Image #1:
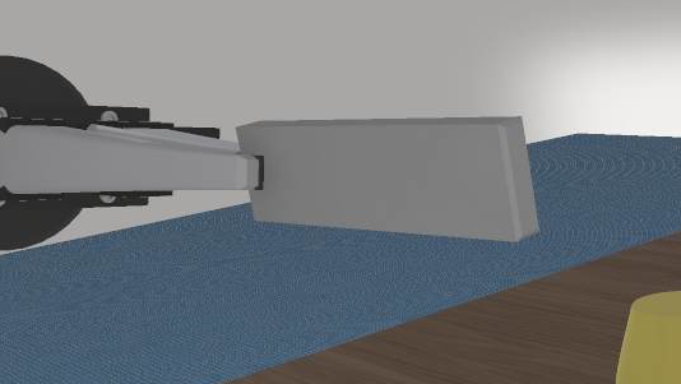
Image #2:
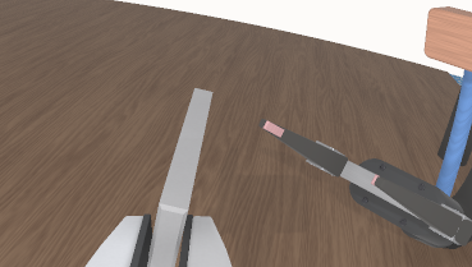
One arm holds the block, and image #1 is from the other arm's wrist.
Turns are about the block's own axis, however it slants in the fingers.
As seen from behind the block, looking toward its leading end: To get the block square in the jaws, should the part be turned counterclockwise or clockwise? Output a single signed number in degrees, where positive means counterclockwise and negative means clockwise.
+14
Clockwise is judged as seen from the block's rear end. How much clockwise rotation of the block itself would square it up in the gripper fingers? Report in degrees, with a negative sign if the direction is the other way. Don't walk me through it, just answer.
-14
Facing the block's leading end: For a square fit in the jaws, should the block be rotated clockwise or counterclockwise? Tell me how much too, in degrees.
clockwise, 14°
